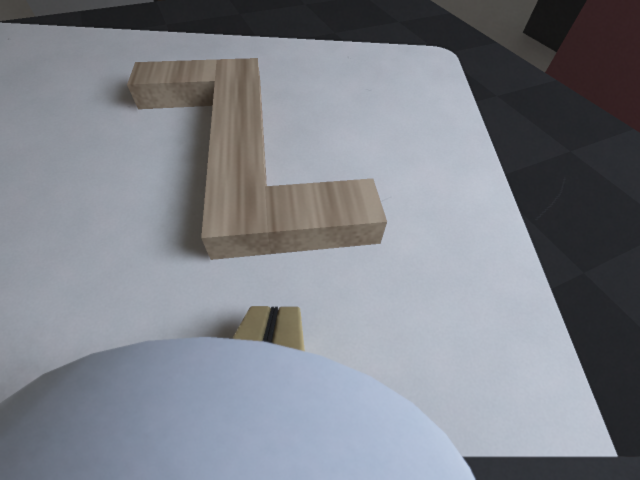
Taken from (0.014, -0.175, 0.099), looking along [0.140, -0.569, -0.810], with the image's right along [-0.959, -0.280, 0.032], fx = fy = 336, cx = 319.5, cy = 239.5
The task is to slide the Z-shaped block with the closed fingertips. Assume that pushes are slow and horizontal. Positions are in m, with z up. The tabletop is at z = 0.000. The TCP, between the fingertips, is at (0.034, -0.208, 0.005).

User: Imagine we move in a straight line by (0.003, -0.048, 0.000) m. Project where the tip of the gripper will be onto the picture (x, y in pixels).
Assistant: (312, 205)

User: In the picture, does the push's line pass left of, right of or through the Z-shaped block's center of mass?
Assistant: Right of it

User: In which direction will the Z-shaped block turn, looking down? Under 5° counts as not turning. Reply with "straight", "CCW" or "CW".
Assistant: CCW

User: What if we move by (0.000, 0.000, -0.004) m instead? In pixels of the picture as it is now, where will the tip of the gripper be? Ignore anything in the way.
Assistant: (276, 330)

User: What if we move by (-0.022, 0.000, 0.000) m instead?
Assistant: (347, 346)
